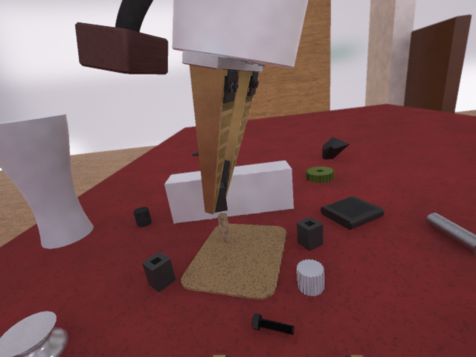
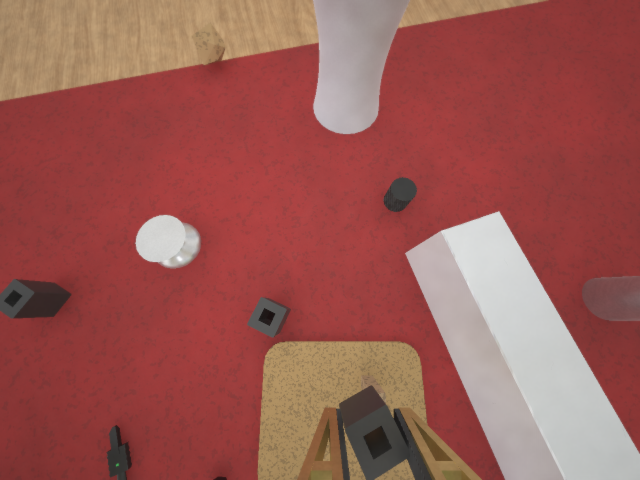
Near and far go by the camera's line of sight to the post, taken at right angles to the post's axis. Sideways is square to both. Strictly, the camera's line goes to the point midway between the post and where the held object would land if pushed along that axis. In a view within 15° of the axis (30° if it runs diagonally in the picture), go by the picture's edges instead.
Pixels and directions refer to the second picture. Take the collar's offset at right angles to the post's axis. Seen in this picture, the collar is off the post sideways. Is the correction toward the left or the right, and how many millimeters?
Toward the right, 7.6 mm
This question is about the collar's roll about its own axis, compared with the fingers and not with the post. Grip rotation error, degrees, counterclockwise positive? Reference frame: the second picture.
+26°
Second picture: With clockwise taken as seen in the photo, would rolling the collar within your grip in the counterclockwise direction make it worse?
Yes
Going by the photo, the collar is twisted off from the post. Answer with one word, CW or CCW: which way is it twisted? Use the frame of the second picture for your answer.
CCW
